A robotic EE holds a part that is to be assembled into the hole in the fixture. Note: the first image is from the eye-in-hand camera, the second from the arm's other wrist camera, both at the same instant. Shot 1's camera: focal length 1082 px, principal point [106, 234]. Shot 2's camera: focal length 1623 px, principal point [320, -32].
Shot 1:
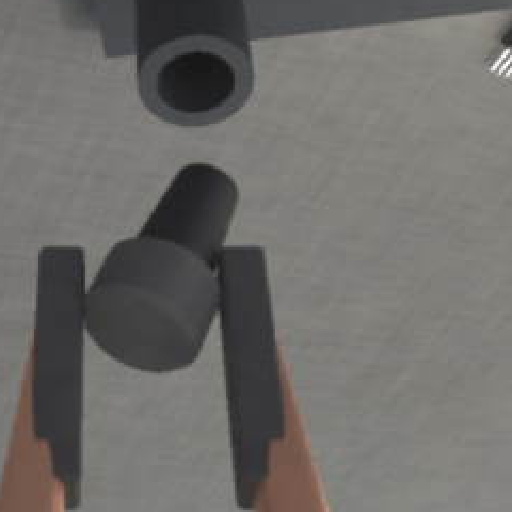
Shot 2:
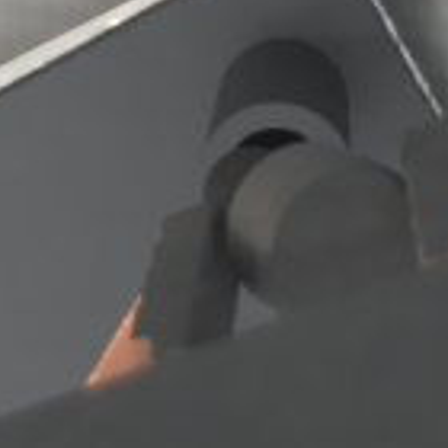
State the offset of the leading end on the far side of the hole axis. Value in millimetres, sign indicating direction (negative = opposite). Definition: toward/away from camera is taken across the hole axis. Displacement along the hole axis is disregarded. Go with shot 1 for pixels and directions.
4.8
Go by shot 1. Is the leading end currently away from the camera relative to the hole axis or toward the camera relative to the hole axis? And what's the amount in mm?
away, 4.8 mm
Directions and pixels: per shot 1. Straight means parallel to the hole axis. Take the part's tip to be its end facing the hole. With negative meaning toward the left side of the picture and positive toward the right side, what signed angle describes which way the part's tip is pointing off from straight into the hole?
+21°
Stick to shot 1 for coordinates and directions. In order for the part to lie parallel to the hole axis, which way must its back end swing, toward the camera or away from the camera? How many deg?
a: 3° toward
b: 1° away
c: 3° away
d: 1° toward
c
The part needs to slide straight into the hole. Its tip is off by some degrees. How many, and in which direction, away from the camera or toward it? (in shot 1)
3 degrees, away from the camera.
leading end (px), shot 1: [206, 189]
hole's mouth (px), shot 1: [195, 83]
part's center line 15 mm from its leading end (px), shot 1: [171, 261]
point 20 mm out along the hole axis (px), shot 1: [203, 175]
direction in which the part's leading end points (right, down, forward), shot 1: [0.37, -0.68, 0.64]
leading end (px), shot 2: [247, 192]
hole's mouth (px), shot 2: [276, 177]
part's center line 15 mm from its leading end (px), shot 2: [296, 220]
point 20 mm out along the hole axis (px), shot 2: [270, 237]
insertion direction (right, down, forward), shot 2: [0.00, -0.18, 0.98]
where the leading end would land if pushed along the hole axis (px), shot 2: [254, 143]
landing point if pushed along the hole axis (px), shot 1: [199, 106]
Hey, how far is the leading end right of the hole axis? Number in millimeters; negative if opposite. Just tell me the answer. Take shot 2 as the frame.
-2.9
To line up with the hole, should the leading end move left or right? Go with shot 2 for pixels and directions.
right
